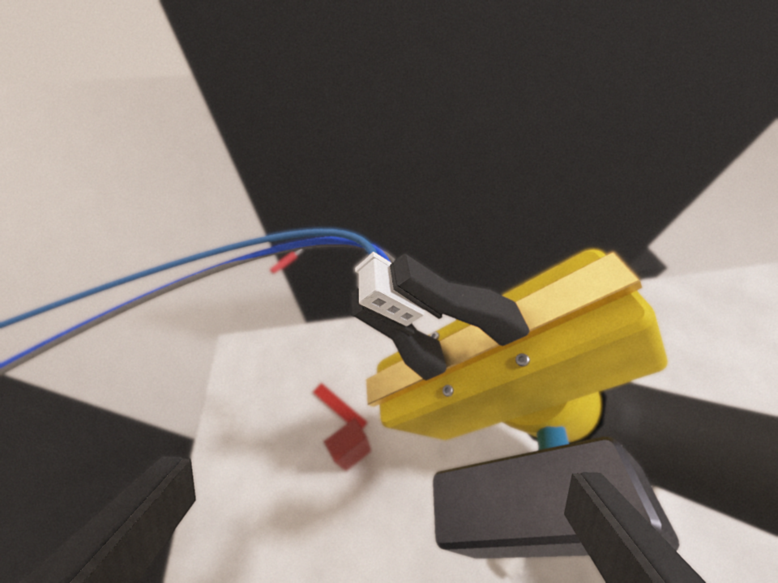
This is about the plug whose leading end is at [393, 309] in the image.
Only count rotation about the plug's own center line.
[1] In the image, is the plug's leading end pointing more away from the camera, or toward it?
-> toward
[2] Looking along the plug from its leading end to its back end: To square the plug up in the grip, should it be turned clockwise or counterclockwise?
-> clockwise
